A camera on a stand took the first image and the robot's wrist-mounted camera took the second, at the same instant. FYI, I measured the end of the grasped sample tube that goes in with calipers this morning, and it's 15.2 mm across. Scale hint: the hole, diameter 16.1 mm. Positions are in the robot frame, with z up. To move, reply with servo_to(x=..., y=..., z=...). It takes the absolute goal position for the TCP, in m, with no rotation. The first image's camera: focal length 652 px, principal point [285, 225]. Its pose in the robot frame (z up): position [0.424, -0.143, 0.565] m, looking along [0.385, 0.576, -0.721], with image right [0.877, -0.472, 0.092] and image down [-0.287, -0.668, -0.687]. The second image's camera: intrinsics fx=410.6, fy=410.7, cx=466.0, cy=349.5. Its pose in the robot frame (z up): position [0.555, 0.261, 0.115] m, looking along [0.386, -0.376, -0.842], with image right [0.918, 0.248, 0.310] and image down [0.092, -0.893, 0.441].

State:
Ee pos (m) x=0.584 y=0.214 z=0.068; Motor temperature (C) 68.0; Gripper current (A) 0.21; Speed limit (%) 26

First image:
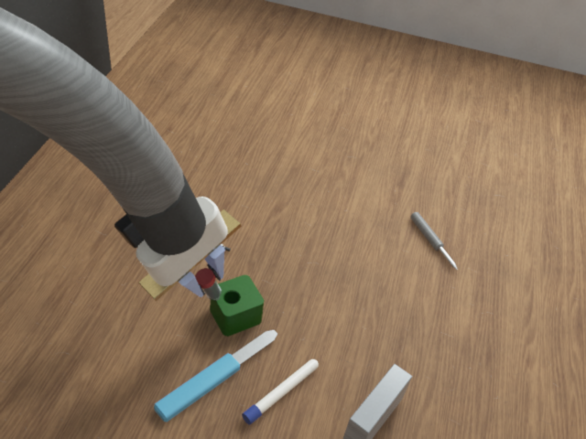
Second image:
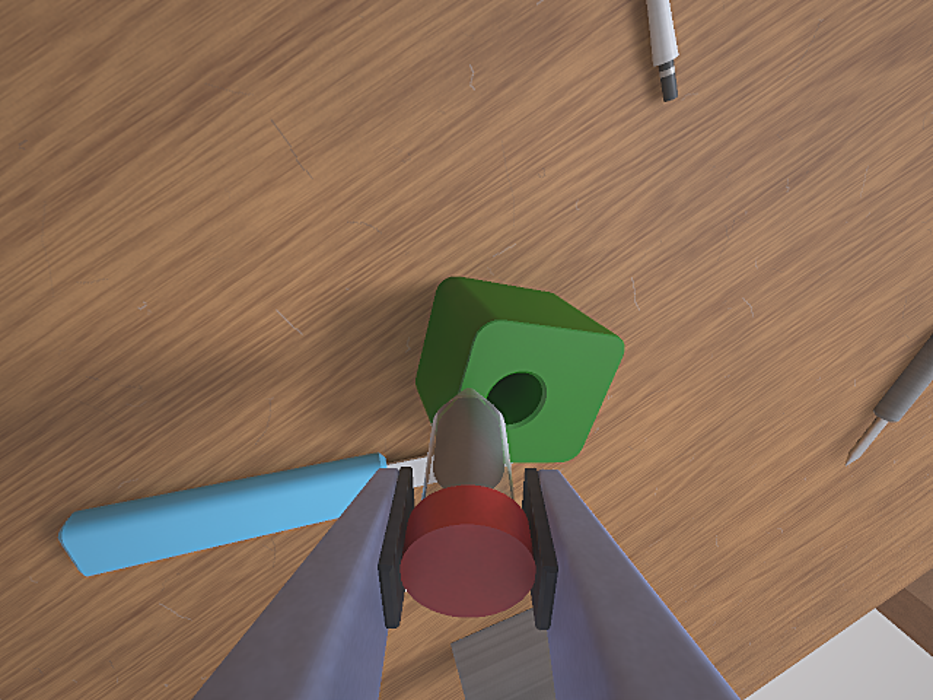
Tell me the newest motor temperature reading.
68.0 C

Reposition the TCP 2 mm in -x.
servo_to(x=0.582, y=0.214, z=0.068)
